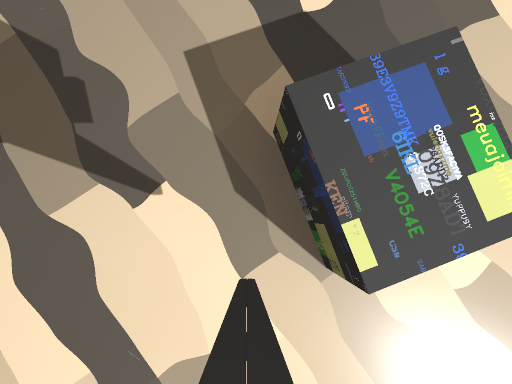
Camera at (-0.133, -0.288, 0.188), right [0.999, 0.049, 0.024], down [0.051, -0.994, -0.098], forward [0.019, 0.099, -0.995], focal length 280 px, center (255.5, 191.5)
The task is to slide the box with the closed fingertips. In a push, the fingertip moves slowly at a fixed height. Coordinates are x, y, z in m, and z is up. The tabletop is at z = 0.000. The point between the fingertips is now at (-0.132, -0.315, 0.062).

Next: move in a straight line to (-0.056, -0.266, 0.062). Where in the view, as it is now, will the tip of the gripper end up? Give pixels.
(418, 180)

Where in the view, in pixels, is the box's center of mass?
(380, 167)

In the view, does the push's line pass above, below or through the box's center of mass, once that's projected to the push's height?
Below it

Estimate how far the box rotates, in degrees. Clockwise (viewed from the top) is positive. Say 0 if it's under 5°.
-16

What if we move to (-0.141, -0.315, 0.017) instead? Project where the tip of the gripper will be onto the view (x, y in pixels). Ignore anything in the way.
(232, 265)

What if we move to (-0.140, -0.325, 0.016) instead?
(232, 282)

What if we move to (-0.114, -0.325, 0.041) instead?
(282, 294)

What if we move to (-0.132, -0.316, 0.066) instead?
(246, 287)

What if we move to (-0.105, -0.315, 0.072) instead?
(313, 291)

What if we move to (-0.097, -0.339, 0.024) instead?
(307, 314)
